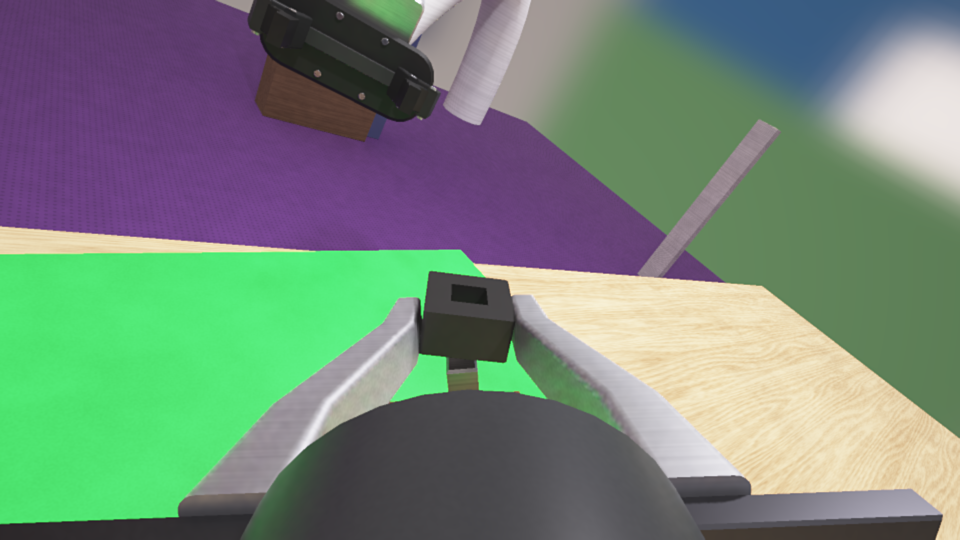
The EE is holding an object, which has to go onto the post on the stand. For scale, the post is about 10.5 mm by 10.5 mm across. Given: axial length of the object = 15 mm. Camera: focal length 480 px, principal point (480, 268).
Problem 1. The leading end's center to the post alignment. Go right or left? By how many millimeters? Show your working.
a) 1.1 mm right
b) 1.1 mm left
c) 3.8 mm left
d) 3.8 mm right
Leading end at (462, 334), post at (461, 360)
Gap along the axis ≈ 10.8 mm
Pushed straight on, it lands at (464, 359)
Its miss has a component of 3.4 px right
Scale that way ≈ 2.98 px/mm
Offset = 3.4 / 2.98 = 1.1 mm
So: b

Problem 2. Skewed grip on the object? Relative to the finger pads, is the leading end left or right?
Left

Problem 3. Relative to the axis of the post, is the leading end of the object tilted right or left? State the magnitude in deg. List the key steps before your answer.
Leading end at (462, 334)
10 mm back along its center line: (467, 308)
If it were straight, that would be at (460, 310)
The difference has a component of 6.7 px right
At about 3.18 px/mm, that's 6.7 / 3.18 = 2.1 mm
Its back end leans asin(2.1 / 10) = 12° that way, so its leading end points left
So: Left, 12°

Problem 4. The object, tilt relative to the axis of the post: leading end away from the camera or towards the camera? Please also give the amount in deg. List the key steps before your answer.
Leading end at (462, 334)
10 mm back along its center line: (467, 308)
If it were straight, that would be at (460, 310)
The difference has a component of 1.8 px away from the camera
At about 1.89 px/mm, that's 1.8 / 1.89 = 1.0 mm
Its back end leans asin(1.0 / 10) = 6° that way, so its leading end points towards the camera
So: Towards, 6°
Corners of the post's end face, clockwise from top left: (448, 352), (473, 350), (475, 368), (448, 370)
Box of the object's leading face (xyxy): [417, 309, 507, 364]
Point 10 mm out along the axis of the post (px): (459, 337)
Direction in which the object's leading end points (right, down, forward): [-0.15, 0.90, 0.42]
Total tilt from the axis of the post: 13°
